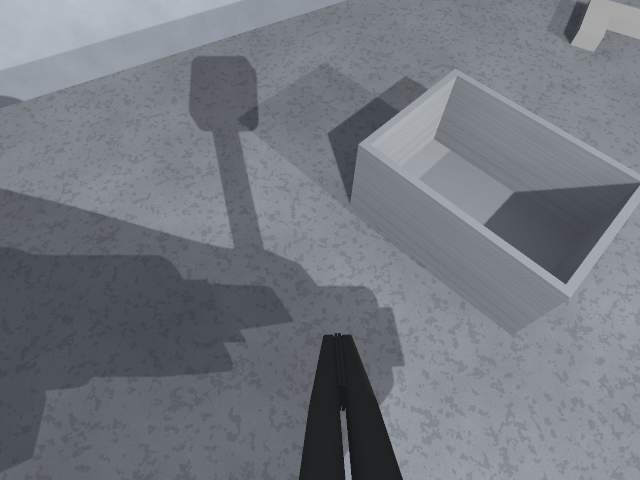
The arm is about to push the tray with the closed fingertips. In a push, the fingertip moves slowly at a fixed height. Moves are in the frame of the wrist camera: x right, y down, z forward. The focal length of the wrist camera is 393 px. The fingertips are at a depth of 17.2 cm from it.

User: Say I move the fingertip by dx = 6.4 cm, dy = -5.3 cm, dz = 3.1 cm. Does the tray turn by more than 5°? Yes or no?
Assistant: No

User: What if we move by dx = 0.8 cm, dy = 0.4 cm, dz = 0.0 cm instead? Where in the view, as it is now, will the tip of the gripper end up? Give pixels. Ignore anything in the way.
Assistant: (354, 354)

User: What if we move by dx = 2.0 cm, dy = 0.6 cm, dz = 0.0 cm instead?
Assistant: (382, 357)
